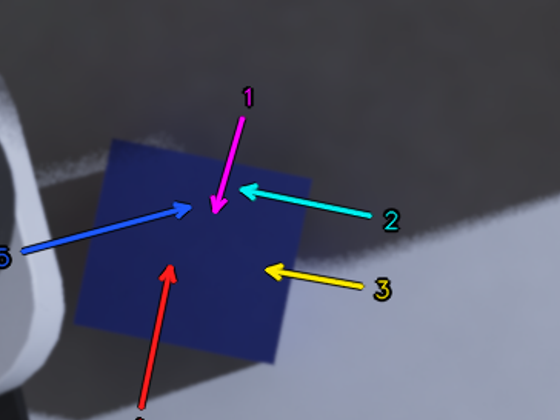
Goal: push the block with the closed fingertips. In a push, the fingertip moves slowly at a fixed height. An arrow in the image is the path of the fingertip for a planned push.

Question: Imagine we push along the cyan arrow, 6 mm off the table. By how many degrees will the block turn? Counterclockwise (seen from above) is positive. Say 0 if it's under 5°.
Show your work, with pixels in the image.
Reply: The push goes from (369, 215) to (242, 189).
In the image, it goes mostly left.
The center of mass is at (197, 256). Projected to the push's height, it's at (200, 259).
The push's line passes above the center of mass.
Pushing left, above the center of mass, turns it counterclockwise.
Answer: 33
